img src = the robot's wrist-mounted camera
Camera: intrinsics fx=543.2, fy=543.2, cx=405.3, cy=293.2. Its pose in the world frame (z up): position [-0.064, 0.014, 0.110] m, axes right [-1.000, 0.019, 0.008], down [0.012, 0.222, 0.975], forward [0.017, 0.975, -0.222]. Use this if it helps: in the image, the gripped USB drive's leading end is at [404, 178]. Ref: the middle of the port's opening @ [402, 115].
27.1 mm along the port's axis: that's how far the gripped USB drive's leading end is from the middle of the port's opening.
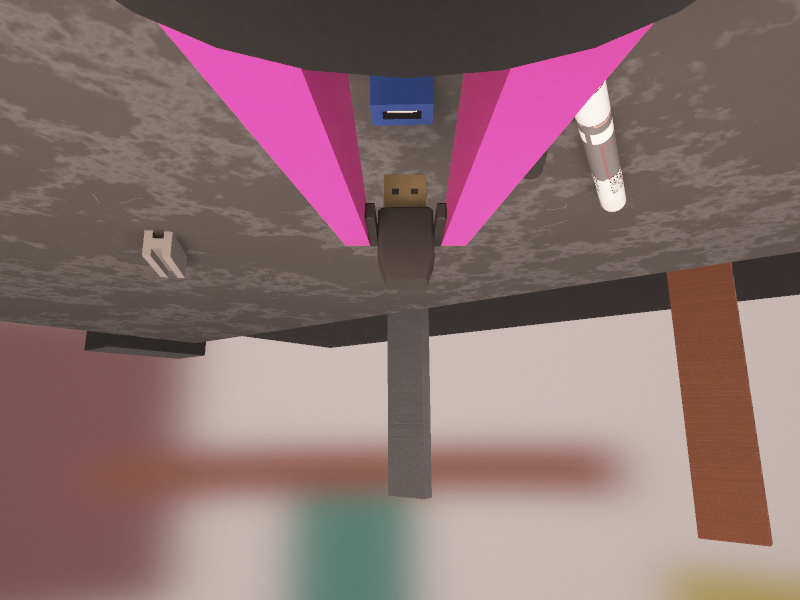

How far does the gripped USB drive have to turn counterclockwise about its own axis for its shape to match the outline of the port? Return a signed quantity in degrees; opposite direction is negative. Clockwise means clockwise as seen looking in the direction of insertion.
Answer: 1.1

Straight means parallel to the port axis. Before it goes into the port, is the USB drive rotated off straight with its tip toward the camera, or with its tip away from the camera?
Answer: It's rotated with its tip away from the camera.

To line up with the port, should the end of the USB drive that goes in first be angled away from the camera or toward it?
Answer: toward

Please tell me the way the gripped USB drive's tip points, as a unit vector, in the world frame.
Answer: [0.01, 0.15, -0.99]

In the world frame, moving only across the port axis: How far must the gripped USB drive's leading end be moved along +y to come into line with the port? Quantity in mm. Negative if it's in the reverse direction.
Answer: 11.8

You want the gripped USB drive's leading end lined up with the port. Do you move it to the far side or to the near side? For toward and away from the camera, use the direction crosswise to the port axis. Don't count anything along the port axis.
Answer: Far side

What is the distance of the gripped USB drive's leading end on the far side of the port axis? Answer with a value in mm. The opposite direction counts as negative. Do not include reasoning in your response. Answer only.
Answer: -11.8

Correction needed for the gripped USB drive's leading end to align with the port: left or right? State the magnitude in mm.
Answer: Left, 0.7 mm

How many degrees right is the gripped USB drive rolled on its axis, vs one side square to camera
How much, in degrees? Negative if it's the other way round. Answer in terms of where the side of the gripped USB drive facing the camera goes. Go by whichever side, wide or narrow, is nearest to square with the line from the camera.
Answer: 0.4

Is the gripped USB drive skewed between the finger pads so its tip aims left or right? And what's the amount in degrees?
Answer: Left, 0.9 degrees

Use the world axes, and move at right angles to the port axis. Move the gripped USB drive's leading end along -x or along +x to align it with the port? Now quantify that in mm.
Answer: +x, 0.9 mm

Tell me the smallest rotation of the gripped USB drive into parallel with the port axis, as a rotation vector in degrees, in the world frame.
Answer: [-9, 1, 0]

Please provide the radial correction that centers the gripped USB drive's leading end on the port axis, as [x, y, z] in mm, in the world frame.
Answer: [0.9, 11.8, 0.0]

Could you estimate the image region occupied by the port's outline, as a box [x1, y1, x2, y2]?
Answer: [382, 110, 421, 119]

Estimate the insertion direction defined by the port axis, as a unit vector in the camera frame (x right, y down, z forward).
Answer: [-0.01, -0.97, 0.22]

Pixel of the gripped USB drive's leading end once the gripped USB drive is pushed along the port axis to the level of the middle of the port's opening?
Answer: [404, 93]
